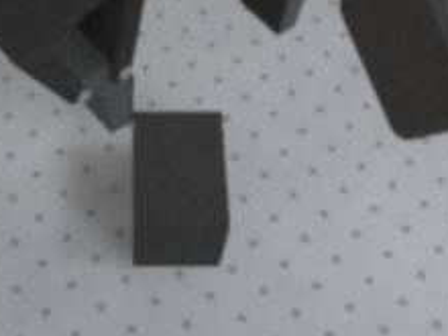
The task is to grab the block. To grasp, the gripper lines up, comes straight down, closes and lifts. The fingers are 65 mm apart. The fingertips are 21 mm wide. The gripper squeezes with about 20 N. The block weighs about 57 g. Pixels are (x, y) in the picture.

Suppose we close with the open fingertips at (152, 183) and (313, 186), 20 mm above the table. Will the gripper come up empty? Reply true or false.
true
